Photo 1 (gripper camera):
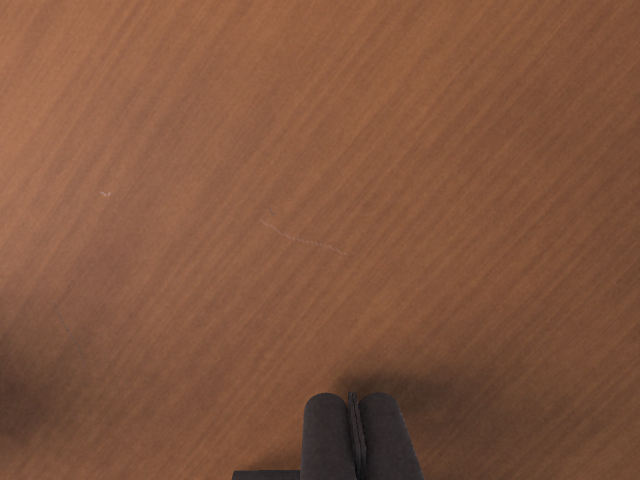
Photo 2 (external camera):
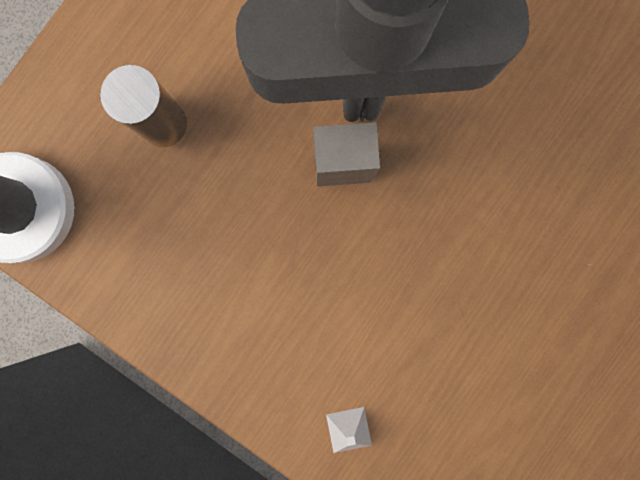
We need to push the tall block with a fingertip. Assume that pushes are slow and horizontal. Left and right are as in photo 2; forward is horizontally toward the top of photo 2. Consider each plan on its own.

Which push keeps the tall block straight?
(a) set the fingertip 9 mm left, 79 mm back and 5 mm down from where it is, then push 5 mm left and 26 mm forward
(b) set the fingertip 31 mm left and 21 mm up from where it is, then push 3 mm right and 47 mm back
(a)

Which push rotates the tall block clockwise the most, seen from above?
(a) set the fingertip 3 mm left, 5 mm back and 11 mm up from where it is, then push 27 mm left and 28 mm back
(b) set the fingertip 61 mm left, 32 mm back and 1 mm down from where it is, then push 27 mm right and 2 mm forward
(b)
